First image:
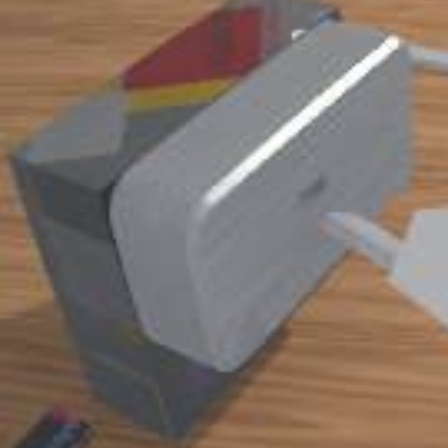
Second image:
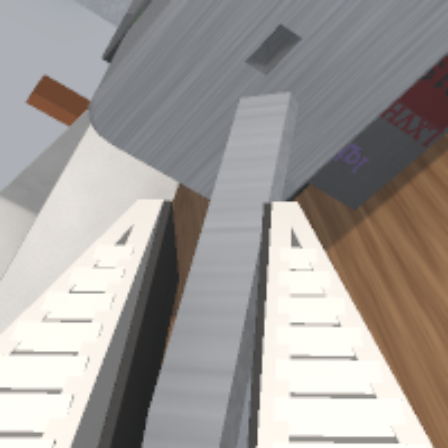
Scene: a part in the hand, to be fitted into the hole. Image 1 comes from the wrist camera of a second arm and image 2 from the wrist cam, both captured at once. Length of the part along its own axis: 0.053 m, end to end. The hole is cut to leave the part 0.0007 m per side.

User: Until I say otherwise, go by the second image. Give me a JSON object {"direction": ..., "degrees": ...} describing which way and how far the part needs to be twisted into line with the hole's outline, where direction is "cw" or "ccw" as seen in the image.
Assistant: {"direction": "ccw", "degrees": 31}

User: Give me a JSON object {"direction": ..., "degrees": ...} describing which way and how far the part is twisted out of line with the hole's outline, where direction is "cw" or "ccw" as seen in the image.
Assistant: {"direction": "cw", "degrees": 31}

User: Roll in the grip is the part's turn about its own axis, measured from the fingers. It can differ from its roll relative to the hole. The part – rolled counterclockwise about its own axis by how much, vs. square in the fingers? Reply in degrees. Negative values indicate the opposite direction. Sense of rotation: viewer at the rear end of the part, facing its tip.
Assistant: +22

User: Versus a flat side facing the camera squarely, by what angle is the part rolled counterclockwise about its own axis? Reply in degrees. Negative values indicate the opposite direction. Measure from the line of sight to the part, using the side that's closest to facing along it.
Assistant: +31

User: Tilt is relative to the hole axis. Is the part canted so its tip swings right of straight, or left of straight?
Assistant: Right

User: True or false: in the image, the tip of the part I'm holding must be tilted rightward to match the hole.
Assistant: False

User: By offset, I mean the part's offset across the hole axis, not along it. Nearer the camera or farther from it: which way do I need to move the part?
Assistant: Nearer the camera.

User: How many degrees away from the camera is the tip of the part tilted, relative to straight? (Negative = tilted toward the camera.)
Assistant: -12°

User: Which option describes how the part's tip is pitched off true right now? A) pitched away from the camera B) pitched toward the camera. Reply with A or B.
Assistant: B

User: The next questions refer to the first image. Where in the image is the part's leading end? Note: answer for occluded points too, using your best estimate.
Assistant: (338, 220)

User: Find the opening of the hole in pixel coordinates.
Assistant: (313, 193)

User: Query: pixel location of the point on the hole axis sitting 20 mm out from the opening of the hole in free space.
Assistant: (383, 215)

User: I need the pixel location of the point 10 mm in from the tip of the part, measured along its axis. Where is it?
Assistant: (367, 238)

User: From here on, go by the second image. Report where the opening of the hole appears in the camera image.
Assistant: (273, 50)

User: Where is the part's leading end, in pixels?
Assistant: (269, 101)

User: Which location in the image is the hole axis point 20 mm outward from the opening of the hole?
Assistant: (268, 124)

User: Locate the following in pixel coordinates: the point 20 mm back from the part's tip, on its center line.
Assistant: (243, 210)

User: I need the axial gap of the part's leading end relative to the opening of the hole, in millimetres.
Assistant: 9.6

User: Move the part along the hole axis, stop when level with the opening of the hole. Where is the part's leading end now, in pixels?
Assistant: (271, 68)

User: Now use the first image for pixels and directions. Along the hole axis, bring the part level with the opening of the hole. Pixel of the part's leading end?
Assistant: (305, 209)

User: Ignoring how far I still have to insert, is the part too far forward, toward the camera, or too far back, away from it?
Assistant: It's too far forward.

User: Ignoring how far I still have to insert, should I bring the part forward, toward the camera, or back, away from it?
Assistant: I should bring it back.

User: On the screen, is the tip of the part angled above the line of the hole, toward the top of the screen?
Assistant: Yes

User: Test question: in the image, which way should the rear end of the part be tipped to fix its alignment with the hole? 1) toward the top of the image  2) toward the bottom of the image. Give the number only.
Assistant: 1
